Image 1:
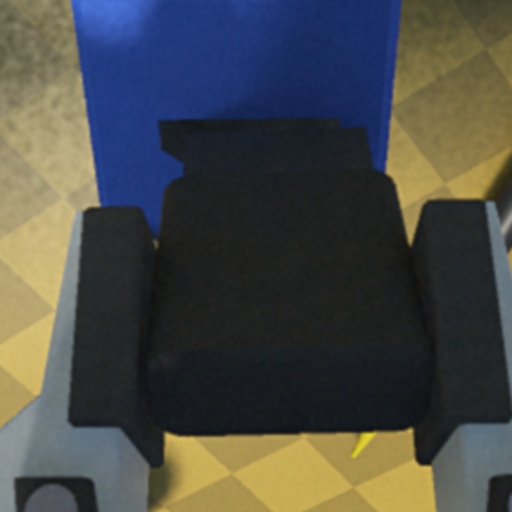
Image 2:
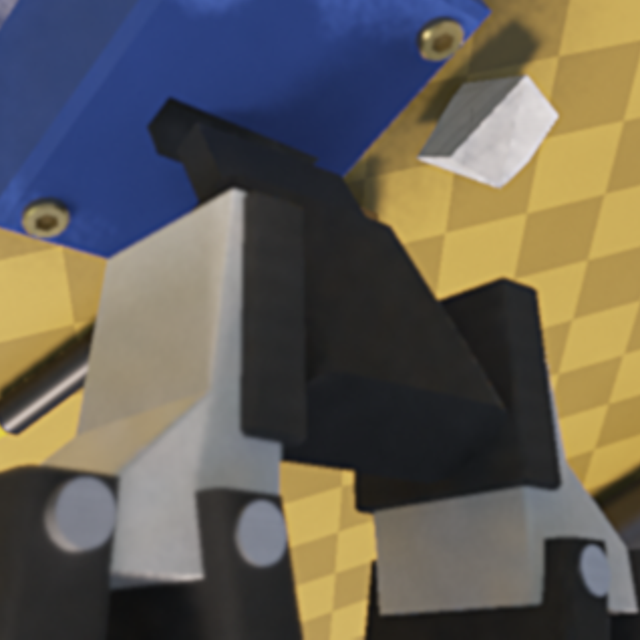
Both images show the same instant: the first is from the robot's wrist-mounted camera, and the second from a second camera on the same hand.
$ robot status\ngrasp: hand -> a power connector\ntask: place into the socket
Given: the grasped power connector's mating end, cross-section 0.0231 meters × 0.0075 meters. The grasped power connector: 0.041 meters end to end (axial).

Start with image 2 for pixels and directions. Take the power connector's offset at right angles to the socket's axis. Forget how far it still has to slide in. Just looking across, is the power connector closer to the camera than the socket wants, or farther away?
farther away

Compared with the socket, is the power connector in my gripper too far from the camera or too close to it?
It's too far from the camera.

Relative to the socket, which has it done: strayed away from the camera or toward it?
away

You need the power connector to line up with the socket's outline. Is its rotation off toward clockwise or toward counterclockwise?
It's off toward counterclockwise.

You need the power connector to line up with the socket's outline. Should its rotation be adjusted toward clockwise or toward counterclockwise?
It should be adjusted toward clockwise.

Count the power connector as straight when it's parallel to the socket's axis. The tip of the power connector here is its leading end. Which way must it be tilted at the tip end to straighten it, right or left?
right

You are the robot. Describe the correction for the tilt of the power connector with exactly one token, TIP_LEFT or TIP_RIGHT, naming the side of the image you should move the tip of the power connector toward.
TIP_RIGHT

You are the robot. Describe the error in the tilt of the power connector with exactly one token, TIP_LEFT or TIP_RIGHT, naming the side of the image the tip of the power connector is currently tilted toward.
TIP_LEFT

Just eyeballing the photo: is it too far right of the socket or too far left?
It's too far right.

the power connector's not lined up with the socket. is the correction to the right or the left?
to the left

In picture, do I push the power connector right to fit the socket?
No

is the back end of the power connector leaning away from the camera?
no
